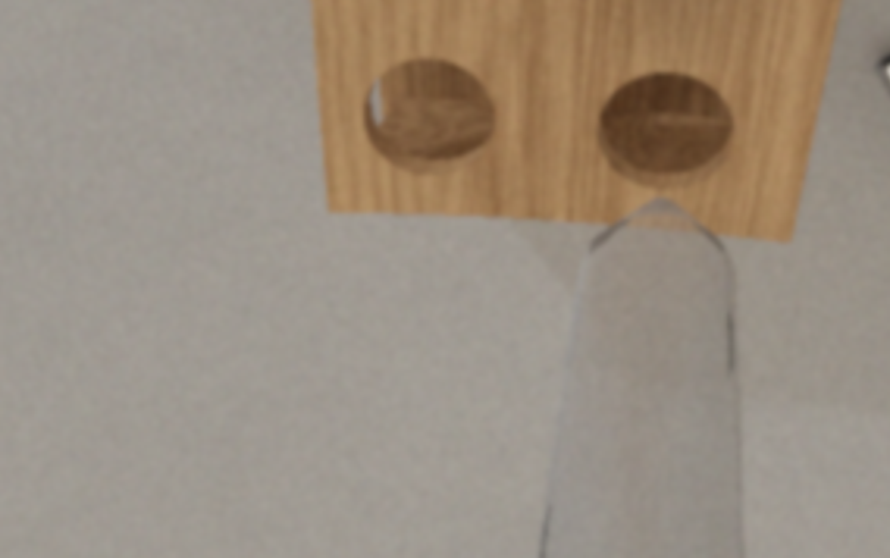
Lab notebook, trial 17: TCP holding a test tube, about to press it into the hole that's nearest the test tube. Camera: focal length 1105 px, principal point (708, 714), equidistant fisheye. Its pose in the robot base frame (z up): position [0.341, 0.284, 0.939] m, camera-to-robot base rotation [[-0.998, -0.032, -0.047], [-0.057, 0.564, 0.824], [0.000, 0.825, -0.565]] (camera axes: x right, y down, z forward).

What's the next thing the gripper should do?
It's lined up and straight, so push it straight in.
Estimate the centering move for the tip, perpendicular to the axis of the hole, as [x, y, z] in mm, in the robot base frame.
[0.2, 0.2, 0.0]
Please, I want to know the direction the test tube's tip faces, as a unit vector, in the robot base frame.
[0.00, 0.00, -1.00]
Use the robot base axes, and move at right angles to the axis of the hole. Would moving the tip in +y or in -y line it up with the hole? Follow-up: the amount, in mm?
0.2 mm +y
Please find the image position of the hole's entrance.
(666, 132)
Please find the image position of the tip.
(661, 212)
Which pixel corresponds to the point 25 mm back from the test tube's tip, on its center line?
(656, 287)
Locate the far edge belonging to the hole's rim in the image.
(661, 190)
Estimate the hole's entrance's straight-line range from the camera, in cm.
23.4 cm
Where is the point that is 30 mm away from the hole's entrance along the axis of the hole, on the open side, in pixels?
(661, 201)
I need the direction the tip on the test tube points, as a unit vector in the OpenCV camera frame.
[0.00, -0.82, 0.57]
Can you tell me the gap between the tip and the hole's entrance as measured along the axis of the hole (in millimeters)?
34.5
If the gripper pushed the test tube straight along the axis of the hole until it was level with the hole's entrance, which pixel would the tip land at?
(667, 131)
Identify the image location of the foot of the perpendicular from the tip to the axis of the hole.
(660, 213)
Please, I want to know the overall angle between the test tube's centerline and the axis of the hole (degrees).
0
